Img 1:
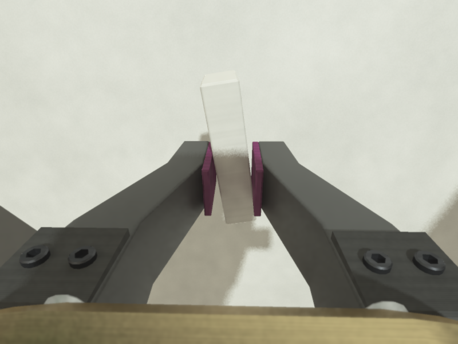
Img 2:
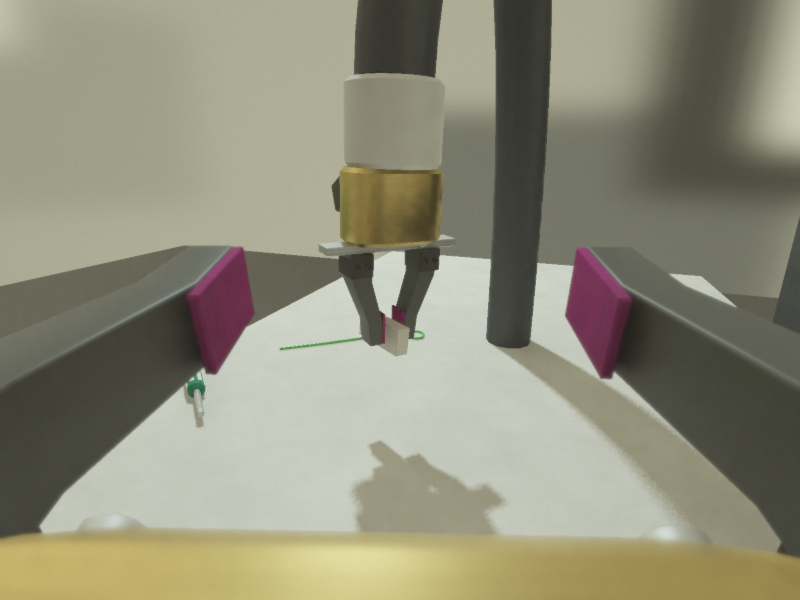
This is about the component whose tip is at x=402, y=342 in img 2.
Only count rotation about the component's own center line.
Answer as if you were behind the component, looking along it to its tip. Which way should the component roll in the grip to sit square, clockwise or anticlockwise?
Clockwise
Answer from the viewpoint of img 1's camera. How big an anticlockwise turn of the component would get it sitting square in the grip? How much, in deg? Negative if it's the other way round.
-3
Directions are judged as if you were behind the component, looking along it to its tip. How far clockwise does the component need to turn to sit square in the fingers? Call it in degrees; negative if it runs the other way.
3
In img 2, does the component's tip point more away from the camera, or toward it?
Toward
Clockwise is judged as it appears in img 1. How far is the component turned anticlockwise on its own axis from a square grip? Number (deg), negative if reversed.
3
